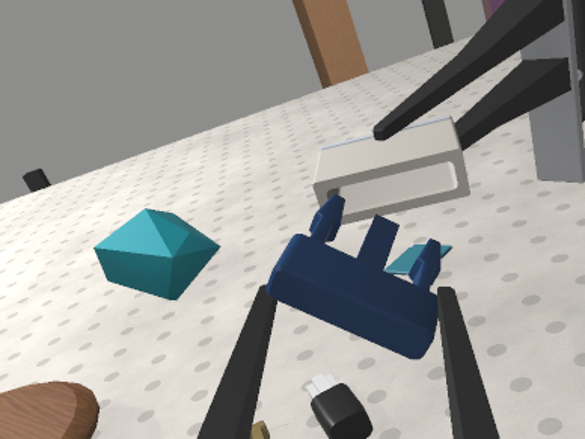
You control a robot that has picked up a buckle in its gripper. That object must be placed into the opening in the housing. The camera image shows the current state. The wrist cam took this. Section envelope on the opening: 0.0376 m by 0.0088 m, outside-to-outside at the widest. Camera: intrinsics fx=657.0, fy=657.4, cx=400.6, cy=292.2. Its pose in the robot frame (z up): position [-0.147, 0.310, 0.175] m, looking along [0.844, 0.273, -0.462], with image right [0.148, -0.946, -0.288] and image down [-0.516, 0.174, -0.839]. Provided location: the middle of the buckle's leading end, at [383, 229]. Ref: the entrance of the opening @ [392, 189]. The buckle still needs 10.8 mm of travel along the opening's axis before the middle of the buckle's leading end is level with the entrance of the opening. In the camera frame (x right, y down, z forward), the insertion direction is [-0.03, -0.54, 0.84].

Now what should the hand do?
Tilt the buckle's tail end 11.9° to the right and 2.8° nearer to the camera, pivoting on its leading end. Turn it 36.5° anticlockwise, as seen from its tail end. Shift the buckle 2.9 mm to the right and 7.1 mm nearer to the camera. Then push it straight in.
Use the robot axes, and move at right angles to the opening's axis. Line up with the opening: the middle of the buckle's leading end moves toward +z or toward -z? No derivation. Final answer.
+z
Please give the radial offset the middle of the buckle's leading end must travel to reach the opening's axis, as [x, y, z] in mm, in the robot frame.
[0.3, -4.7, 6.0]
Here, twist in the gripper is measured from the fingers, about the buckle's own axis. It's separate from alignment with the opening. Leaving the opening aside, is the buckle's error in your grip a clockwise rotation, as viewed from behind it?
Yes
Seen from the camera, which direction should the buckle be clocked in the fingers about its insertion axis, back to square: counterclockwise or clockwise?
counterclockwise
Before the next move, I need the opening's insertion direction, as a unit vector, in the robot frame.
[0.98, 0.16, 0.08]
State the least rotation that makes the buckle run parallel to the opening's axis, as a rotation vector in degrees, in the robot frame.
[-1, -1, 12]
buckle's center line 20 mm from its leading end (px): [367, 268]
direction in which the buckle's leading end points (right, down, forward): [0.17, -0.58, 0.80]
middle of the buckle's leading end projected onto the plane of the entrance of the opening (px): [382, 212]
